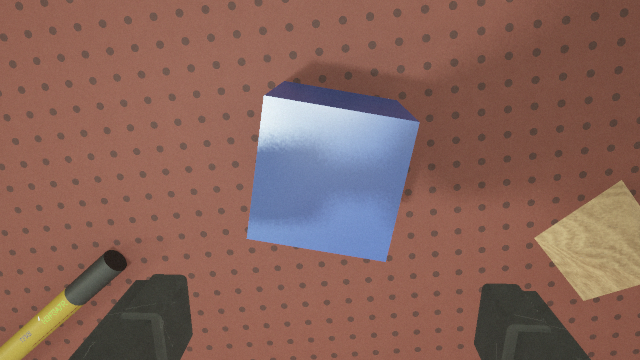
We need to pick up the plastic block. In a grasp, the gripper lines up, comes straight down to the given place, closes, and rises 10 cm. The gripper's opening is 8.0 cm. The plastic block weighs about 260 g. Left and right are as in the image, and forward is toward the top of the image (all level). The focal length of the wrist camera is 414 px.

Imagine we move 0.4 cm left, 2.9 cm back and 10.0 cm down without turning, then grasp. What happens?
It slips out as the fingers close.

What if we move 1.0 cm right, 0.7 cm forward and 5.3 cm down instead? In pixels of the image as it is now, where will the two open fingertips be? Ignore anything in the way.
(258, 212) and (462, 216)

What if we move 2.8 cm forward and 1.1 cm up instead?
(163, 233) and (507, 242)

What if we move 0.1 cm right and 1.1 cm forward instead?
(188, 272) and (484, 280)

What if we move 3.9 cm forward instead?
(175, 173) and (496, 179)

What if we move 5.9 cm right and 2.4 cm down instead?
(390, 267) and (638, 273)

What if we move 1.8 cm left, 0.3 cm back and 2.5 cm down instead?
(164, 269) and (398, 276)

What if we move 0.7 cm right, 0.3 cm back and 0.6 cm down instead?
(221, 304) and (493, 312)
